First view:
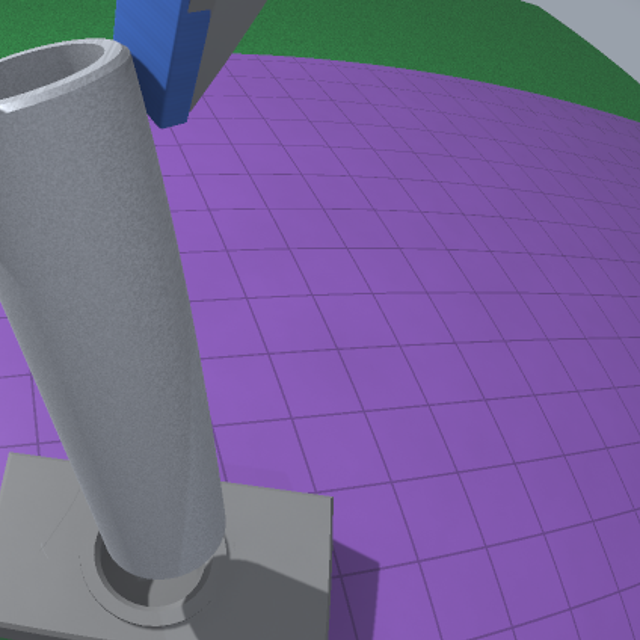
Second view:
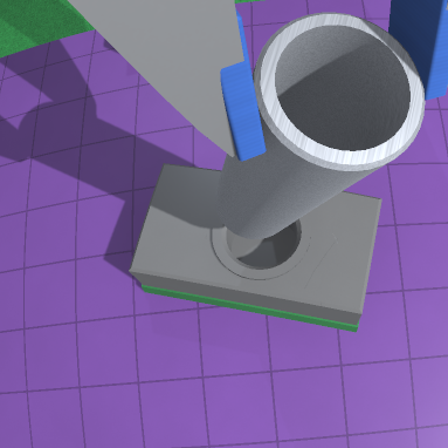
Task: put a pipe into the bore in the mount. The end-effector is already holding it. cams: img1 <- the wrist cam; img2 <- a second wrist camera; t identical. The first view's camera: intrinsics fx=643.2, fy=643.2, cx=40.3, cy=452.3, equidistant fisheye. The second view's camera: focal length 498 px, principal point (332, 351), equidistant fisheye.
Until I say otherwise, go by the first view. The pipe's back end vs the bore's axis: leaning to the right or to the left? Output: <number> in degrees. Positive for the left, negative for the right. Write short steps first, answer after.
Tip at (164, 525)
50 mm back along its center line: (128, 400)
If it were straight, that would be at (187, 445)
The difference has a component of 71.2 px to the left
At about 4.64 px/mm, that's 71.2 / 4.64 = 15.3 mm
Its back end leans asin(15.3 / 50) = 18° that way, so its tip points to the right
Answer: 18

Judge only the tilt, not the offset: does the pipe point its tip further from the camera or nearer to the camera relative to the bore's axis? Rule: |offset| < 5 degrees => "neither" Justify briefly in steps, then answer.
Tip at (164, 525)
50 mm back along its center line: (128, 400)
If it were straight, that would be at (187, 445)
The difference has a component of 35.1 px further from the camera
At about 4.08 px/mm, that's 35.1 / 4.08 = 8.6 mm
Its back end leans asin(8.6 / 50) = 10° that way, so its tip points nearer to the camera
Answer: nearer

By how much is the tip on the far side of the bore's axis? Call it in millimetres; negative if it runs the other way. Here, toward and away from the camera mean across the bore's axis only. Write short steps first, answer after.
The first view: tip at (164, 525), bore at (153, 553)
The second view: tip at (255, 199), bore at (261, 231)
Let g be the gap along the axis, d the offset away from the first view's camera, and s the offset to the right in the first view
s ≈ 0.6 mm
In the first view it looks 8.3 mm out along the axis: 0.3 g + 0.95 d = 8.3
In the second view it looks 14.1 mm out along the axis: 0.4 g - 0.77 d + 0.5 s = 14.1
Solving: g = 31.9 mm, d = -1.3 mm
Answer: -1.3
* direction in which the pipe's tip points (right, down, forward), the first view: [0.30, 0.64, 0.71]
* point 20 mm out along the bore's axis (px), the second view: (257, 214)
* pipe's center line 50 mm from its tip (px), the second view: (275, 172)
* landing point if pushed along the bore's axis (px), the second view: (261, 228)
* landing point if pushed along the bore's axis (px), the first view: (154, 557)
